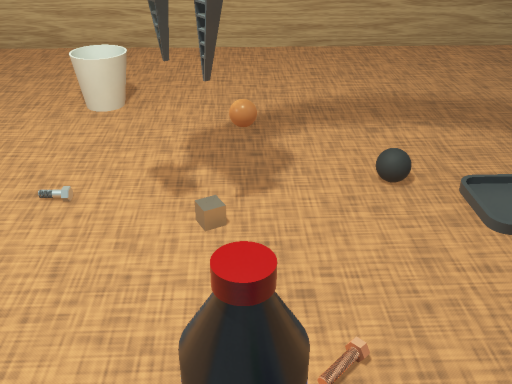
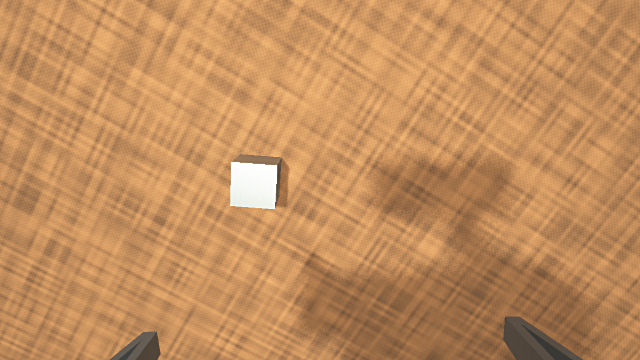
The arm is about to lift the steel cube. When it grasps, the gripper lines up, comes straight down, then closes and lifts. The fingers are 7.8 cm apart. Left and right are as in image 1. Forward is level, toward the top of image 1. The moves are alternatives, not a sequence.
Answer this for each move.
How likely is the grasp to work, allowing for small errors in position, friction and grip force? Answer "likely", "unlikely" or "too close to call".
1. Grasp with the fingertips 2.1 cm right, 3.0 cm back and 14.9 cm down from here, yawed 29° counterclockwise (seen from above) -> likely
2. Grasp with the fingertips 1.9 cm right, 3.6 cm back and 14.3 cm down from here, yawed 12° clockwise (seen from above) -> likely
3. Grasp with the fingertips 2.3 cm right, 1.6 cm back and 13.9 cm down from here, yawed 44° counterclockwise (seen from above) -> unlikely
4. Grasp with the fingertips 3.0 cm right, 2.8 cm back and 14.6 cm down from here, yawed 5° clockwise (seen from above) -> likely
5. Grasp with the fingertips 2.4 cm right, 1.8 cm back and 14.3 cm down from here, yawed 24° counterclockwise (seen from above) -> unlikely
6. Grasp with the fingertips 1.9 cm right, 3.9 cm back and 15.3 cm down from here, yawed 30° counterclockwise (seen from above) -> unlikely
